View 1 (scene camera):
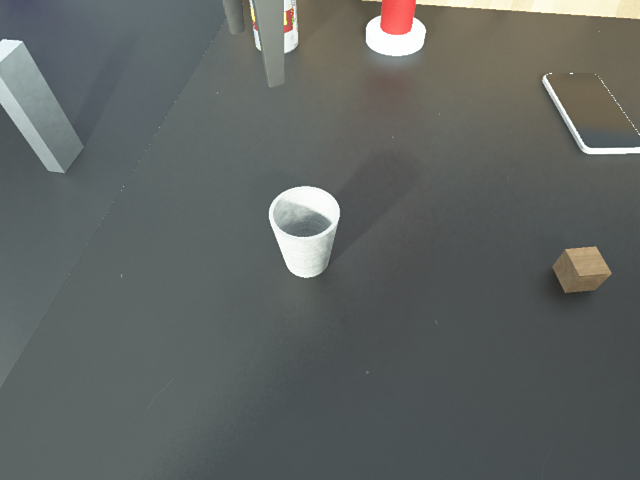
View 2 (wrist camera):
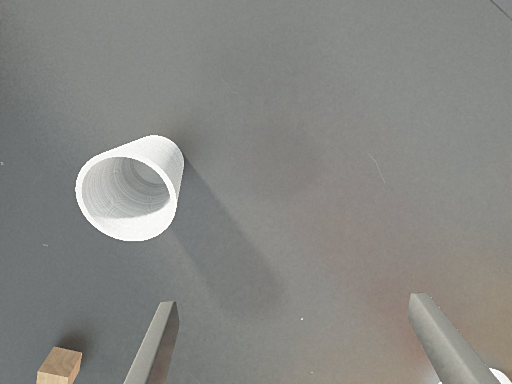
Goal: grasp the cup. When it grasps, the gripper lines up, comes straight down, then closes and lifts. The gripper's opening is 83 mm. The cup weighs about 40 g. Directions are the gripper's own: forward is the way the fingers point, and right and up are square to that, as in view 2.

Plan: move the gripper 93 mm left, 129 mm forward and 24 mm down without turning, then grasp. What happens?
It slips out as the fingers close.

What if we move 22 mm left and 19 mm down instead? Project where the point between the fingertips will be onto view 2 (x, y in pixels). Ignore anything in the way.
(235, 347)

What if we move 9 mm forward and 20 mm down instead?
(290, 329)

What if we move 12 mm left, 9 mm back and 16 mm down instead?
(260, 361)

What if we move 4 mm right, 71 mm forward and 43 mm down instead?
(286, 279)
